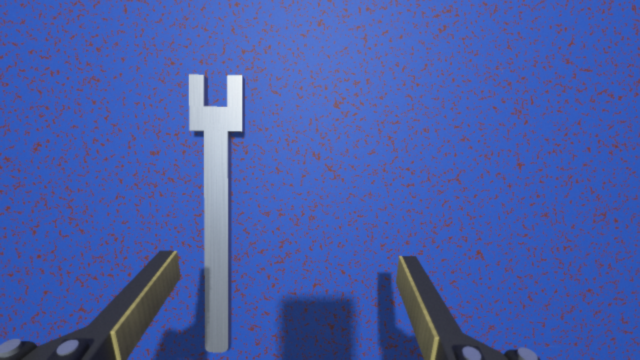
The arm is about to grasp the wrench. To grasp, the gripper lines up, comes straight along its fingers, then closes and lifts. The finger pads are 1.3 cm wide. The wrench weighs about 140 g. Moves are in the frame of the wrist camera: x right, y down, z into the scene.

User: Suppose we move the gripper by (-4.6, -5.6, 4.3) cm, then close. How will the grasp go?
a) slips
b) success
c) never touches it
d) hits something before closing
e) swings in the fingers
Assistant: b

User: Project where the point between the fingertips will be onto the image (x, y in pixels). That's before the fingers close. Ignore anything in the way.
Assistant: (213, 146)

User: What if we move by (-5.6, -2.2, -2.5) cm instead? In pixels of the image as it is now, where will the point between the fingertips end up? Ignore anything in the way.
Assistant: (120, 224)

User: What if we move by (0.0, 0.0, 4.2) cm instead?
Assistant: (296, 246)

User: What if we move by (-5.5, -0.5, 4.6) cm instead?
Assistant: (200, 235)

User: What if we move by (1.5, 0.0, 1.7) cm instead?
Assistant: (323, 257)

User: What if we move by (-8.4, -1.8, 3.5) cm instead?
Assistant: (139, 216)

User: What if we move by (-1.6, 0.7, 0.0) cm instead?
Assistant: (251, 284)

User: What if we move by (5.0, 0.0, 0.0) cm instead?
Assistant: (405, 266)

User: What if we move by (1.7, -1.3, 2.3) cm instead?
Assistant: (327, 228)
